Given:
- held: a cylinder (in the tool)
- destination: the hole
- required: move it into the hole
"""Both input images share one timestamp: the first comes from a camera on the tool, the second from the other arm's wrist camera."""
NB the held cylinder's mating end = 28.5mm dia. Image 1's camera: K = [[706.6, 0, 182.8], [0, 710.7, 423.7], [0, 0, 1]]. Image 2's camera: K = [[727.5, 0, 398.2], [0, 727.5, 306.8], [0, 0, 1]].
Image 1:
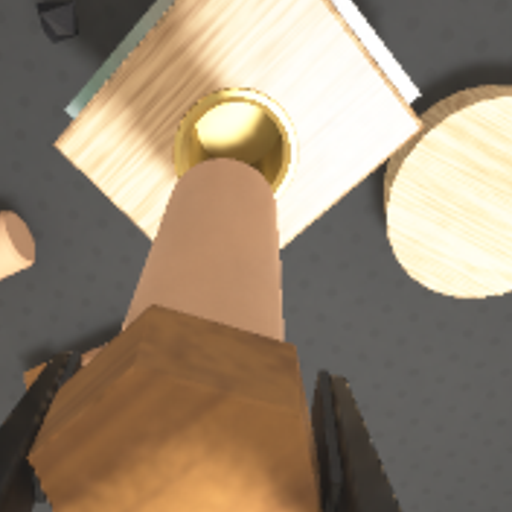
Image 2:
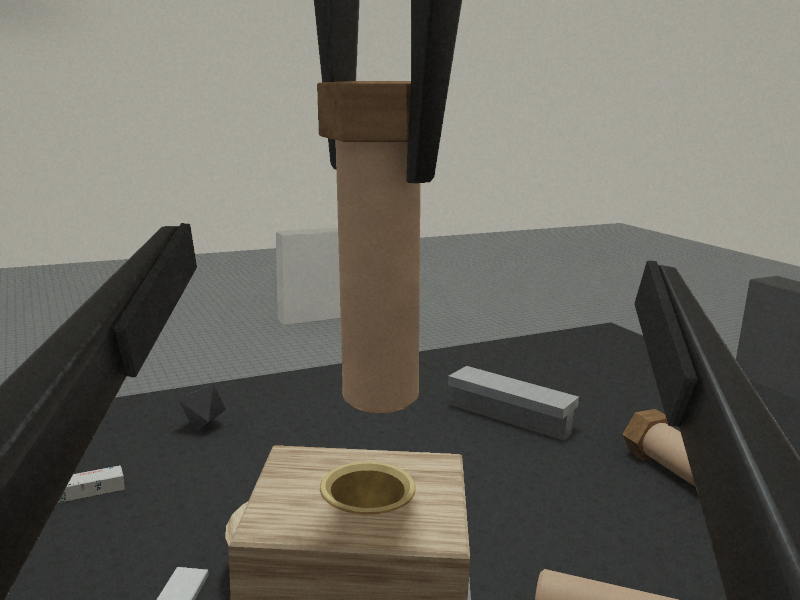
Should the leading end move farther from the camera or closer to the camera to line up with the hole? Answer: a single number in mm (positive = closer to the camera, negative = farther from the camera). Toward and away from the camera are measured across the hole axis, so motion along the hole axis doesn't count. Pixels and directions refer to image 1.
4.0
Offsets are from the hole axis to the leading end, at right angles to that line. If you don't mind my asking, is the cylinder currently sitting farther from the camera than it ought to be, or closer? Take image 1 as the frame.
farther
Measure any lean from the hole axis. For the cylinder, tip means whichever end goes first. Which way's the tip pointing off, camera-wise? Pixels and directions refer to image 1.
Away from the camera.
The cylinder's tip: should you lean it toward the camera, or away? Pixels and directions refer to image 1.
toward
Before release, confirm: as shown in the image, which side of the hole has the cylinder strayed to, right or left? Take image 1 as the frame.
Left
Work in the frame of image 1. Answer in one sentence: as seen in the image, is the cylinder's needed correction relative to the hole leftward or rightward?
Its needed correction is rightward.
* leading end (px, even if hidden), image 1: [222, 213]
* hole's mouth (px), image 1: [235, 156]
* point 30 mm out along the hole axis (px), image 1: [231, 190]
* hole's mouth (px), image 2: [367, 484]
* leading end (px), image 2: [380, 398]
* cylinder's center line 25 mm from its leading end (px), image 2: [380, 336]
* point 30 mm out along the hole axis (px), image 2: [369, 414]
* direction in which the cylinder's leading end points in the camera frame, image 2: [0.00, 0.95, 0.32]
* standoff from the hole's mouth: 36.2 mm
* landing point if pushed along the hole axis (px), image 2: [378, 483]
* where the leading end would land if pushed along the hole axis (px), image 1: [227, 169]
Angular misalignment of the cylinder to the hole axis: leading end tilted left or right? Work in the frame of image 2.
right
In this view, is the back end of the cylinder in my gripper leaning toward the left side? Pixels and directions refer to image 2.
Yes
